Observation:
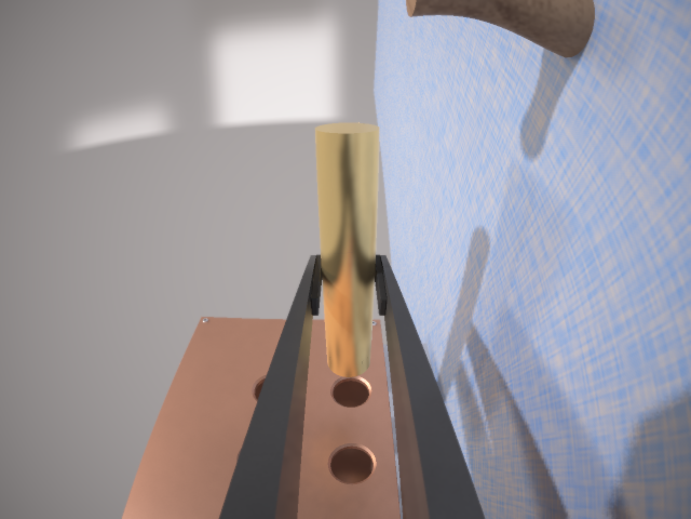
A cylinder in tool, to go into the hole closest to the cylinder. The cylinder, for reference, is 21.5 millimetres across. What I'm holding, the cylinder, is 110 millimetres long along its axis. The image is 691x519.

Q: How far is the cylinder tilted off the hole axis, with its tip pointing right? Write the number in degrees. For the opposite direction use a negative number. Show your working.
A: Tip at (348, 360)
50 mm back along its center line: (348, 278)
If it were straight, that would be at (349, 278)
The difference has a component of 0.9 px left
At about 2.46 px/mm, that's 0.9 / 2.46 = 0.4 mm
Its tail end leans asin(0.4 / 50) = 0° that way
Final answer: 0
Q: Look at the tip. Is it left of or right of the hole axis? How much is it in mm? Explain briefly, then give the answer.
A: Tip at (348, 360), hole at (351, 390)
Gap along the axis ≈ 37.7 mm
Pushed straight in, it lands at (348, 403)
Its miss has a component of 2.4 px left
Scale that way ≈ 1.72 px/mm
Offset = 2.4 / 1.72 = 1.4 mm
Final answer: Left, 1.4 mm
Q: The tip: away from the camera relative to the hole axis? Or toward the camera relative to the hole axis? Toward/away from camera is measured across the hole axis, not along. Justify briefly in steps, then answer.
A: Tip at (348, 360), hole at (351, 390)
Gap along the axis ≈ 37.7 mm
Pushed straight in, it lands at (348, 403)
Its miss has a component of 12.1 px toward the camera
Scale that way ≈ 1.36 px/mm
Offset = 12.1 / 1.36 = 8.9 mm
Final answer: Toward
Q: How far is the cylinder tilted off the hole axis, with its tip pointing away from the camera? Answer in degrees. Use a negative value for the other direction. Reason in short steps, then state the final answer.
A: Tip at (348, 360)
50 mm back along its center line: (348, 278)
If it were straight, that would be at (349, 278)
The difference has a component of 0.1 px away from the camera
At about 1.41 px/mm, that's 0.1 / 1.41 = 0.1 mm
Its tail end leans asin(0.1 / 50) = 0° that way
Final answer: 0
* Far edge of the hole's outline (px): (351, 376)
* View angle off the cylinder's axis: 42°
